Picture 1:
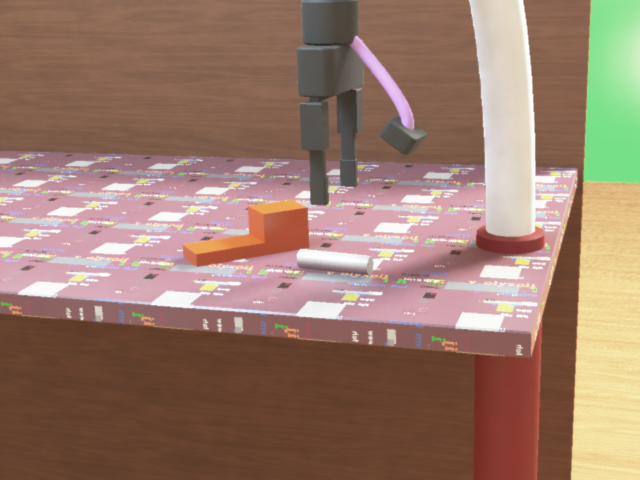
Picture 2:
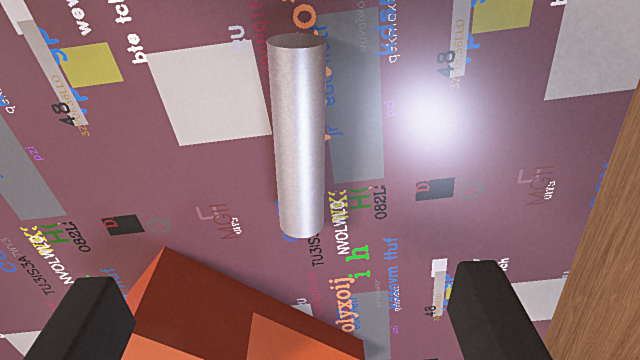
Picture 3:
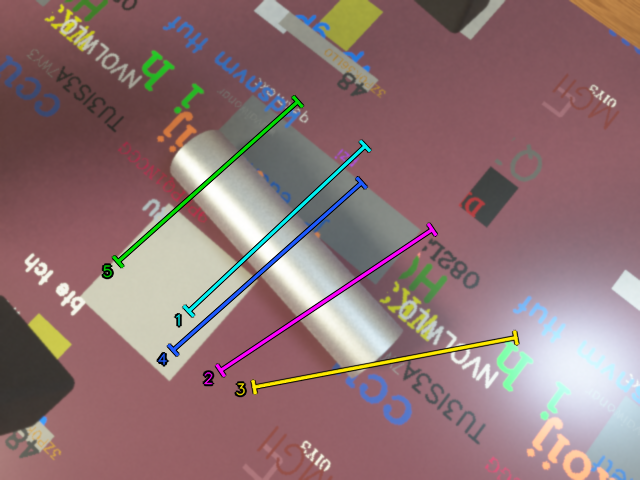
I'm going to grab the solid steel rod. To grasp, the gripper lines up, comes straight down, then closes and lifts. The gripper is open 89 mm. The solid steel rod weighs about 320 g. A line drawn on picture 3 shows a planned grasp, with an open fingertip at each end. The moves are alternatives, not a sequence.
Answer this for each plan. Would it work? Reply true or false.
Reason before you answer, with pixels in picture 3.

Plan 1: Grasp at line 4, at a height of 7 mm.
Open fingertips: [173, 350] and [361, 182]
Way in: clear.
The fingers overlap it by 16 mm from their tips.
Width at the pads: 23 mm
Once gripped, the pads press on it head-on.
Weight: about 320 g
Center of mass: [283, 249], 0 mm horizontally from the middle of where it's gripped
The pads can hold that.
Answer: true

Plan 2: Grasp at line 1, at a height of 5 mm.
Open fingertips: [188, 311] and [365, 146]
Way in: clear.
The fingers overlap it by 19 mm from their tips.
Width at the pads: 23 mm
Once gripped, the pads press on it head-on.
Weight: about 320 g
Center of mass: [283, 249], 9 mm horizontally from the middle of where it's gripped
The pads can hold that.
Answer: true

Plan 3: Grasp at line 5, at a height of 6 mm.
Open fingertips: [118, 261] and [297, 101]
Way in: clear.
The fingers overlap it by 17 mm from their tips.
Width at the pads: 23 mm
Once gripped, the pads press on it head-on.
Weight: about 320 g
Center of mass: [283, 249], 41 mm horizontally from the middle of where it's gripped
The pads can hold that.
Answer: true

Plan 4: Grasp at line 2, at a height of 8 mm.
Open fingertips: [220, 370] and [432, 229]
Way in: clear.
The fingers overlap it by 16 mm from their tips.
Width at the pads: 25 mm
Once gripped, the pads press on it head-on.
Weight: about 320 g
Center of mass: [283, 249], 23 mm horizontally from the middle of where it's gripped
The pads can hold that.
Answer: true
